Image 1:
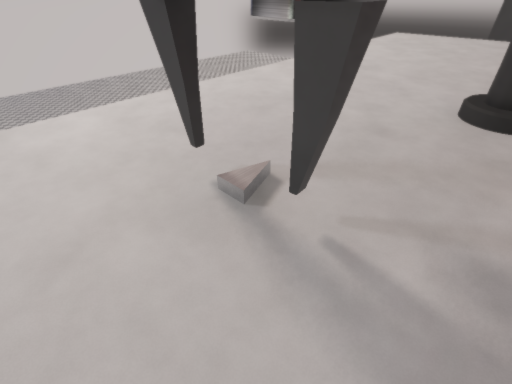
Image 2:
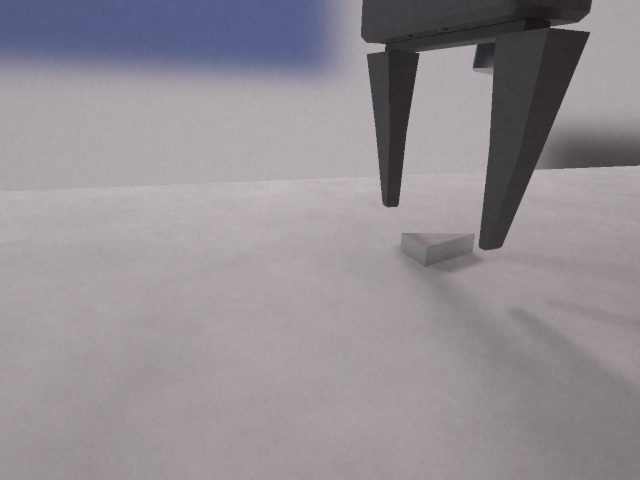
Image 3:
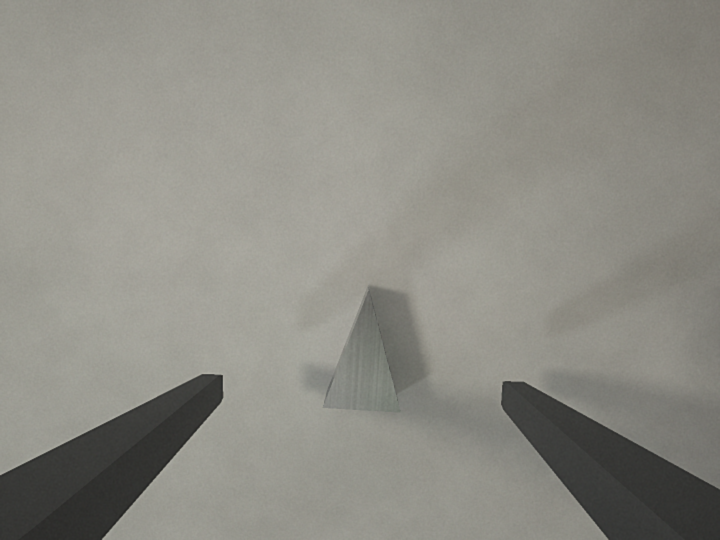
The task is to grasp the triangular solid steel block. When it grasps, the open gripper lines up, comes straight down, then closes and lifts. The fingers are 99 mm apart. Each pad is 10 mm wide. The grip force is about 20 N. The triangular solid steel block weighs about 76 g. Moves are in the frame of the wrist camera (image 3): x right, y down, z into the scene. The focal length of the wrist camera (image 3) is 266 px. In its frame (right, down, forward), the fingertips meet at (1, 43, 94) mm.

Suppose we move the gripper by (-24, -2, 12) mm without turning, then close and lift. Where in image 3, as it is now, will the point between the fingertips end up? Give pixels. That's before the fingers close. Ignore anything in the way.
(301, 371)

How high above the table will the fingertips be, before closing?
10 mm

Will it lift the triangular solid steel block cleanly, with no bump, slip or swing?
Yes
